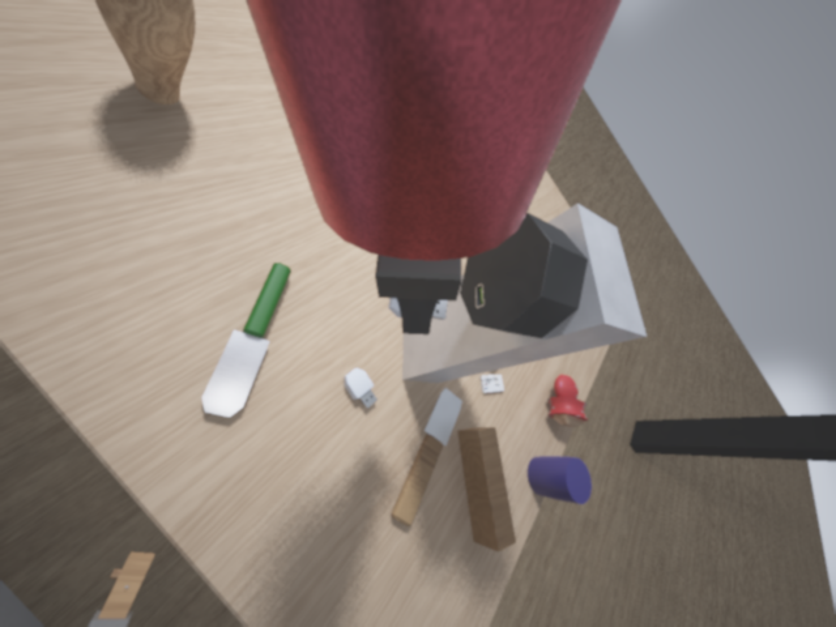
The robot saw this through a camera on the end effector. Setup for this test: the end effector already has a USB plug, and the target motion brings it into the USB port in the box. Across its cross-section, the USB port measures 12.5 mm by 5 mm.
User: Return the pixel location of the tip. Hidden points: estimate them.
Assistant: (445, 309)
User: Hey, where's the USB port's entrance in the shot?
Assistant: (479, 296)
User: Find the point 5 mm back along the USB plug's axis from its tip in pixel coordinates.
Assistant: (437, 308)
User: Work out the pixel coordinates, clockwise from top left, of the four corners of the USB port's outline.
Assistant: (475, 287), (481, 284), (483, 304), (477, 307)
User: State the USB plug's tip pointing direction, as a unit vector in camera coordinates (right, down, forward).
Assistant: [0.92, 0.20, 0.32]
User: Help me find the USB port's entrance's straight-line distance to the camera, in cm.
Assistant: 18.5 cm
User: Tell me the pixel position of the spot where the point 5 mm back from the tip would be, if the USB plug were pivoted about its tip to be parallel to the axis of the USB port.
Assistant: (438, 308)
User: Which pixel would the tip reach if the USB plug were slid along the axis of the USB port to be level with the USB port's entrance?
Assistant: (464, 314)
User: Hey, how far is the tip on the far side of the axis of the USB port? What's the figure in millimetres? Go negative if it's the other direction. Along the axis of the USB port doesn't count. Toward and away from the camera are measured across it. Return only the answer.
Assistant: 9.0
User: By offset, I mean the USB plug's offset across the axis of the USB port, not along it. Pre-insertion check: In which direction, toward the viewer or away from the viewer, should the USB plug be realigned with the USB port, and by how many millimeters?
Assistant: Toward the viewer, 9.0 mm
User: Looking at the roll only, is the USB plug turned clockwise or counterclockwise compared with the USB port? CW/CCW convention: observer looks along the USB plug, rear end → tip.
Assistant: clockwise
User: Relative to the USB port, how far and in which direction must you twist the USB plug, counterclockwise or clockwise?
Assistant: Twist it 9° counterclockwise.
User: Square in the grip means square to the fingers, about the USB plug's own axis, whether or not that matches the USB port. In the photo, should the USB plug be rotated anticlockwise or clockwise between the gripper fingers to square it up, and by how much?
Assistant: It should be rotated 14° anticlockwise between the fingers.
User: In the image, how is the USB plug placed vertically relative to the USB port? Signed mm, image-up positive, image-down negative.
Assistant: -12.9 mm
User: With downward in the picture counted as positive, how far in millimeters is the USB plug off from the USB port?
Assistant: +12.9 mm
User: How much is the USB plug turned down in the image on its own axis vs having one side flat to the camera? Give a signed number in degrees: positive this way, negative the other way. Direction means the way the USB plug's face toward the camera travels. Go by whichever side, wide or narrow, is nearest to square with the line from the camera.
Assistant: -17
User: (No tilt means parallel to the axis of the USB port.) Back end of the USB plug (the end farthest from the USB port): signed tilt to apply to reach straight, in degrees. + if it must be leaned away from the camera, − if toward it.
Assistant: -11°
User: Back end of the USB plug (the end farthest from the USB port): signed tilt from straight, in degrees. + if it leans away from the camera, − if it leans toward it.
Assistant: 11°
